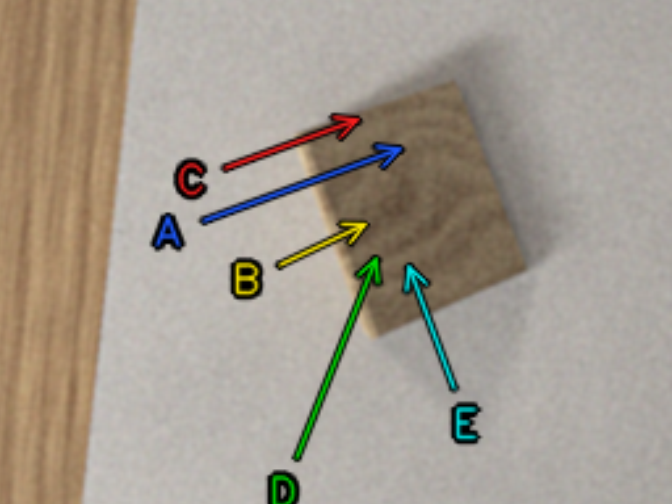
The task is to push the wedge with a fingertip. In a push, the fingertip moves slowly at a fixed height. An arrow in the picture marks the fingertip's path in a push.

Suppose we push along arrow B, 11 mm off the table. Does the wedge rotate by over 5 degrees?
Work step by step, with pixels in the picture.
The push goes from (279, 265) to (364, 224).
In the picture, it goes mostly right.
The center of mass is at (390, 212).
The push's line passes through the center of mass.
Pushing right, through the center of mass, slides it with almost no turn.
Answer: No.
